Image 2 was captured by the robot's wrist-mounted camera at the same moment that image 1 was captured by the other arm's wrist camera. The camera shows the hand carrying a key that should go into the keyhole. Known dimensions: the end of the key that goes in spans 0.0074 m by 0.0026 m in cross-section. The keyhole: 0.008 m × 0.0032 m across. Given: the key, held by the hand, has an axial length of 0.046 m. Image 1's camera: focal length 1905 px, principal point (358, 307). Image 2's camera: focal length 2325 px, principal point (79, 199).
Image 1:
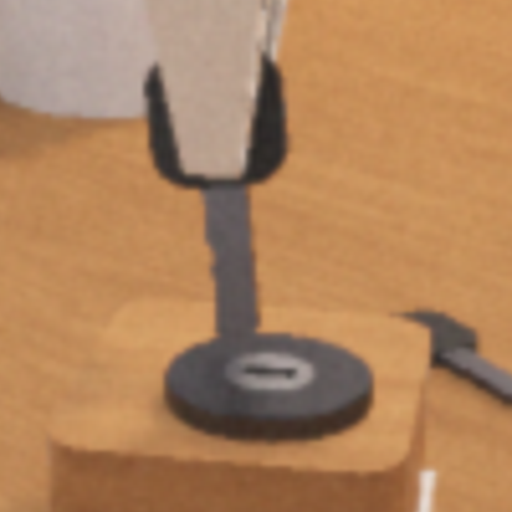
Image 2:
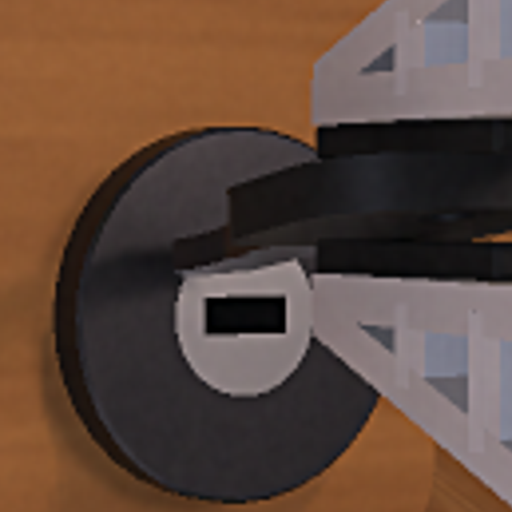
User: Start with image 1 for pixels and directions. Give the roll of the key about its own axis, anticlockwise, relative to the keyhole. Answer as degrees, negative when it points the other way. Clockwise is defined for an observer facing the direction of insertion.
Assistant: 0

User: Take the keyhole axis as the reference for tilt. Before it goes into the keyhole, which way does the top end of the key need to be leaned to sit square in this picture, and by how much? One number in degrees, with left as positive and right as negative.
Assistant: -6°

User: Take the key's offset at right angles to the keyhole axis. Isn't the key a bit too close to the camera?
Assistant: No

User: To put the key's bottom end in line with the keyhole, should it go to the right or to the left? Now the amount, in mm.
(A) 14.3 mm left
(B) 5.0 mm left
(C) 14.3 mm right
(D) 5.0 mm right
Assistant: D

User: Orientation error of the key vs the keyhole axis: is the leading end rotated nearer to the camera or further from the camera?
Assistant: Nearer

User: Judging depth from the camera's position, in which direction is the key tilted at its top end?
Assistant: Away from the camera's position

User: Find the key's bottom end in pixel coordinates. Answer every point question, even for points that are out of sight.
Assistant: (237, 347)

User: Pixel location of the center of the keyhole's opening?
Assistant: (269, 372)

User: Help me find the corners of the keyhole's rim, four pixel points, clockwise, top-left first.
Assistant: (245, 365), (297, 370), (294, 378), (241, 374)

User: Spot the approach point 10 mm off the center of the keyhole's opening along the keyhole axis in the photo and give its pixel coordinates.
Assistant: (271, 310)

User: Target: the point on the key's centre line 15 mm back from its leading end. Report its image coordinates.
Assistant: (228, 251)

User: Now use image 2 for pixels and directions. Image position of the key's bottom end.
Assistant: (195, 259)

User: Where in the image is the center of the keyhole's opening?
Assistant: (245, 315)

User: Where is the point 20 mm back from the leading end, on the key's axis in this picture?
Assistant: (301, 229)

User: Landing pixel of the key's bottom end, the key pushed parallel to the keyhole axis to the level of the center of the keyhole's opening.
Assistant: (185, 259)

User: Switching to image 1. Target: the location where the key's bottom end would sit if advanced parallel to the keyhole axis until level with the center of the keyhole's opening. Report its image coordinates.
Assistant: (237, 356)

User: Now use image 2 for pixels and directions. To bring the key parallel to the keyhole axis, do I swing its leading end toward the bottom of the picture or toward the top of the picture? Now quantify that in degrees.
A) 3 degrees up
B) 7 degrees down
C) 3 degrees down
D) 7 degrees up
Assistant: D
